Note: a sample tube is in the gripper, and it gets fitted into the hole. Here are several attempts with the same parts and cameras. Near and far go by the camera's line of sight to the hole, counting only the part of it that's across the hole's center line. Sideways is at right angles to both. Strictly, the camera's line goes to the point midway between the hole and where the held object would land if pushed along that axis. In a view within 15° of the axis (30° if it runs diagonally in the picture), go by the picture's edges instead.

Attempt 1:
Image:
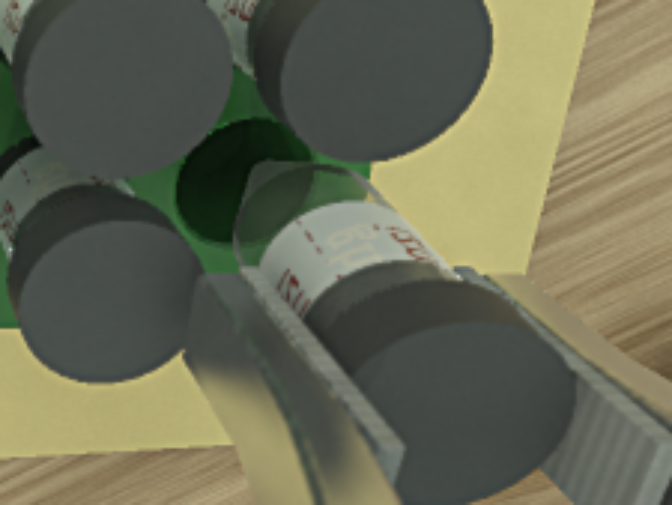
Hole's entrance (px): (245, 184)
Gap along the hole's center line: 1.7 mm

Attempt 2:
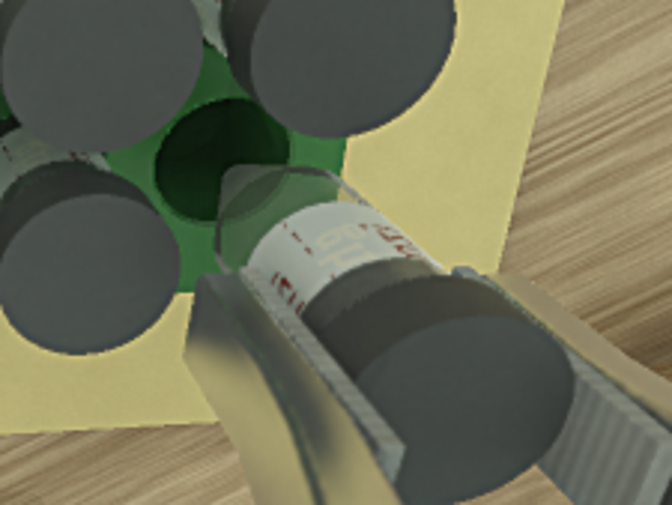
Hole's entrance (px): (223, 163)
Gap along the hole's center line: 5.9 mm

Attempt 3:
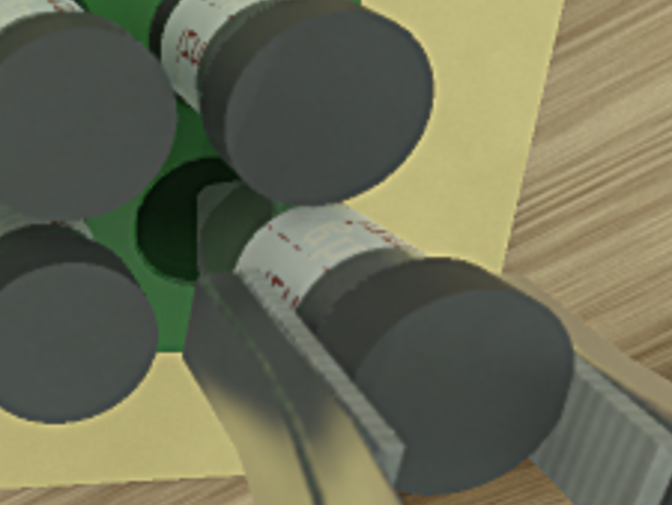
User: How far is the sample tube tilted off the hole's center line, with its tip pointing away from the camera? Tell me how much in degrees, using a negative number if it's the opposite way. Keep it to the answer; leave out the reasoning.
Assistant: 0.6
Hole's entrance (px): (205, 222)
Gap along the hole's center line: 0.4 mm

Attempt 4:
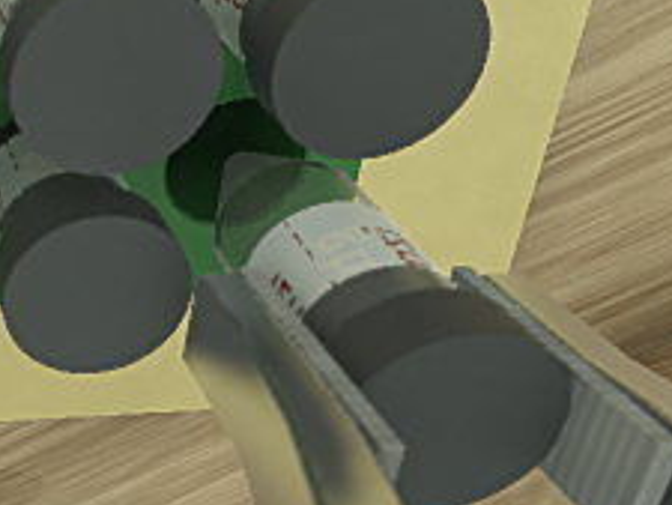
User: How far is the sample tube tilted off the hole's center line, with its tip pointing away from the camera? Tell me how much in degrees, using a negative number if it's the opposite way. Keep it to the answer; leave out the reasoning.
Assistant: 0.0
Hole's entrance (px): (237, 164)
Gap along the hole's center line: 1.4 mm

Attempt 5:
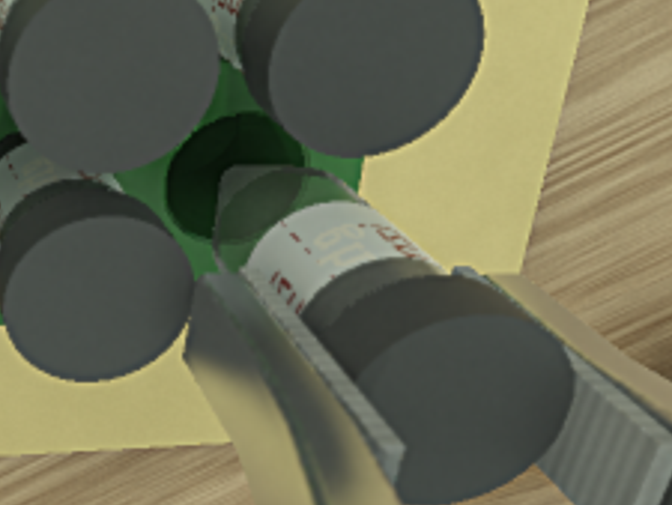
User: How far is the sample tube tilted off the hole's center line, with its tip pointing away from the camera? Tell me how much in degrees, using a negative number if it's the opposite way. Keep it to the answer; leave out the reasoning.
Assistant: 0.0
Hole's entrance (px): (236, 180)
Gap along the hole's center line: 0.1 mm

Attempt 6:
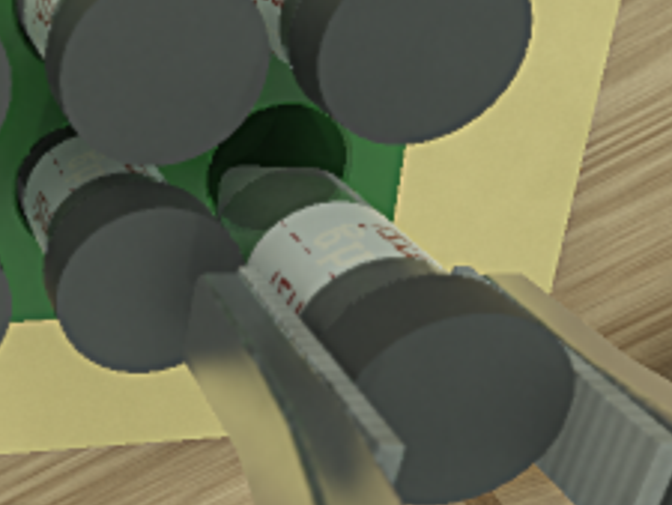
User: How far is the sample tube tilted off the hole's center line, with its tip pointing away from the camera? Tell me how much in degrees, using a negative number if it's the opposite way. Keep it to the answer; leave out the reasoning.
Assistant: 0.0
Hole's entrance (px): (278, 170)
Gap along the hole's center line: 1.7 mm
